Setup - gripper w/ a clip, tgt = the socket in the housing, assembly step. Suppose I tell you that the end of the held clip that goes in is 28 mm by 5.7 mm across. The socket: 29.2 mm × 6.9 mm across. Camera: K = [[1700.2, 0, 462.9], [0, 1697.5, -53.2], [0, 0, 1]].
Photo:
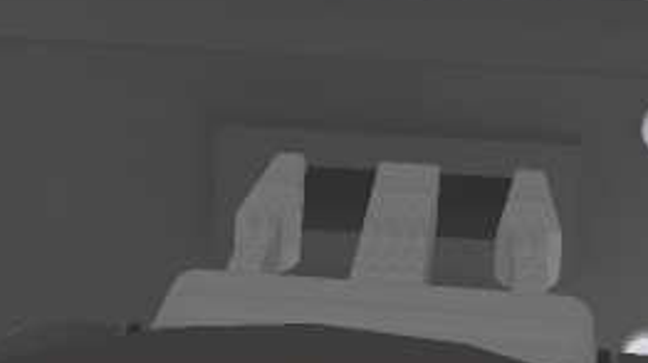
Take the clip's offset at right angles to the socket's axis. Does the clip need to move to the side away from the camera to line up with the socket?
Yes
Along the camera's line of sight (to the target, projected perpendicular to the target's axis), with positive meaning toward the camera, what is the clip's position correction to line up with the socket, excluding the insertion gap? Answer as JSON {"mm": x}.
{"mm": -6.7}
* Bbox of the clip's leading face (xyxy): [273, 152, 545, 227]
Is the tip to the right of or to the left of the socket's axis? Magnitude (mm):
Right, 1.1 mm
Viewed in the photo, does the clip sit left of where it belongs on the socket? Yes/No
No
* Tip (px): (408, 190)
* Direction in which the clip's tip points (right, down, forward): [0.04, -0.22, 0.97]
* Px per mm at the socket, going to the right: 9.8
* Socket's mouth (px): (395, 203)
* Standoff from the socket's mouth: 13.5 mm
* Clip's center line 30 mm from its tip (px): (380, 331)
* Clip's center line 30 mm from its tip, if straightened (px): (395, 332)
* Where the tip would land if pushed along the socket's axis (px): (413, 141)
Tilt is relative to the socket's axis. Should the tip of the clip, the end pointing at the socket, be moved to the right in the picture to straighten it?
No
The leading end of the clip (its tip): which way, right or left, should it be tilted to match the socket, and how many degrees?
Left, 2.2°
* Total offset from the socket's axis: 6.8 mm
